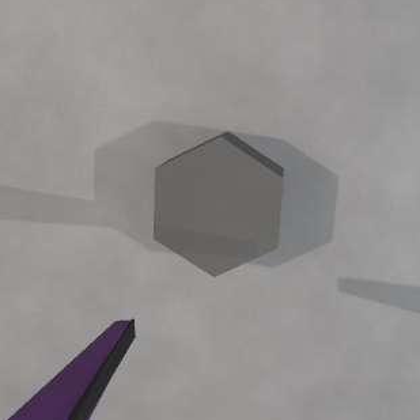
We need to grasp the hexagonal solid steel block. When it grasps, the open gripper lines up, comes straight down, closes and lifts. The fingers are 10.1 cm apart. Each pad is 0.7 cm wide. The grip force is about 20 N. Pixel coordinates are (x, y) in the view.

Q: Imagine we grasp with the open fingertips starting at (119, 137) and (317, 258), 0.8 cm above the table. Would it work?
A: Yes
